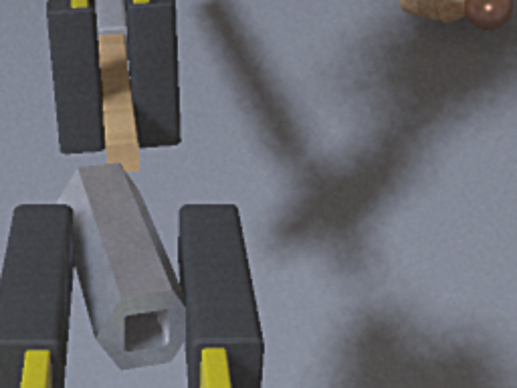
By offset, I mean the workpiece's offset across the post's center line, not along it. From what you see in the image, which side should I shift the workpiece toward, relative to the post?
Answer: The right
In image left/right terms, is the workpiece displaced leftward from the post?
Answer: Yes
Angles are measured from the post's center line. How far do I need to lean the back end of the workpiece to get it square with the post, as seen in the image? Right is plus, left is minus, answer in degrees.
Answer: -9°
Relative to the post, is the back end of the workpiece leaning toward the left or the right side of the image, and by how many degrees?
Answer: Toward the right side, 9 degrees
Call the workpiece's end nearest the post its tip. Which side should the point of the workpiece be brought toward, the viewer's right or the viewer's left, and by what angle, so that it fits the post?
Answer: The viewer's right, 9°
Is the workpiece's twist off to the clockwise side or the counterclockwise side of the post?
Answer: clockwise
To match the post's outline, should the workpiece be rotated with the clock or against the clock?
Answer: against
